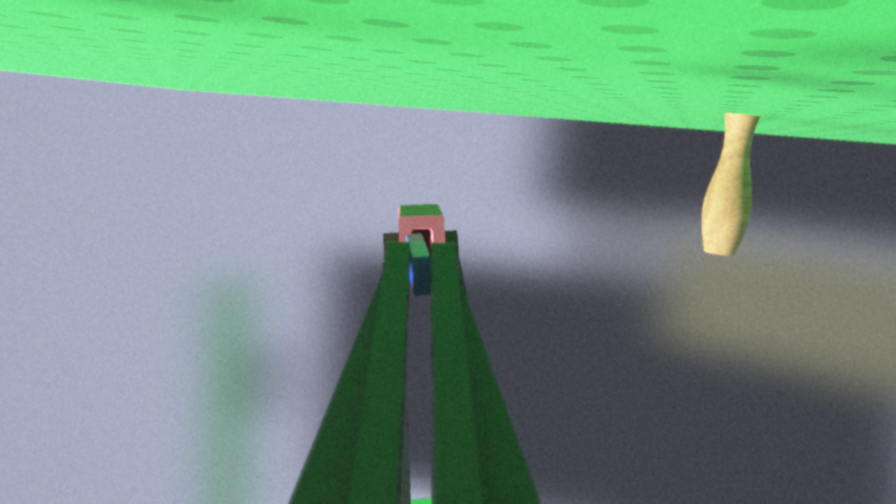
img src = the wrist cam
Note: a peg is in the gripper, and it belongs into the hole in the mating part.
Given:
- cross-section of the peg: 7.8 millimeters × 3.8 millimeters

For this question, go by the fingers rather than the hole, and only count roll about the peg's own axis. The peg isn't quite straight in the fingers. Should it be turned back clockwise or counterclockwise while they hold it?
It should be turned back clockwise, 4 degrees.
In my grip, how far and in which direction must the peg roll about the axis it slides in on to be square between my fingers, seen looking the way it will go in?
4° clockwise
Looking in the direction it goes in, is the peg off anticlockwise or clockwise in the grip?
anticlockwise
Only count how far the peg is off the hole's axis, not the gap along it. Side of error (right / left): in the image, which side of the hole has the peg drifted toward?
Left
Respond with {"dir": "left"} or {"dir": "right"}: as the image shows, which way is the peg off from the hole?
{"dir": "left"}
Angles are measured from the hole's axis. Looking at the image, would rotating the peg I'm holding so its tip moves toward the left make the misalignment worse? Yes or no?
Yes
